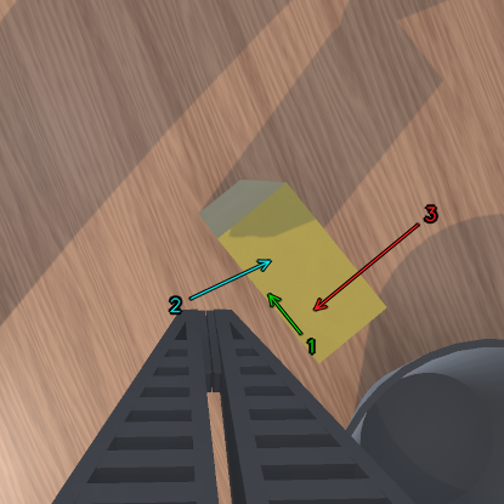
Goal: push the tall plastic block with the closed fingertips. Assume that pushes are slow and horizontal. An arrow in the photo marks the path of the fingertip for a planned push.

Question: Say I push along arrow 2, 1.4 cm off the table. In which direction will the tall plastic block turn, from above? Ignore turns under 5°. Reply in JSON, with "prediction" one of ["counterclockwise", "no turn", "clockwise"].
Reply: {"prediction": "counterclockwise"}
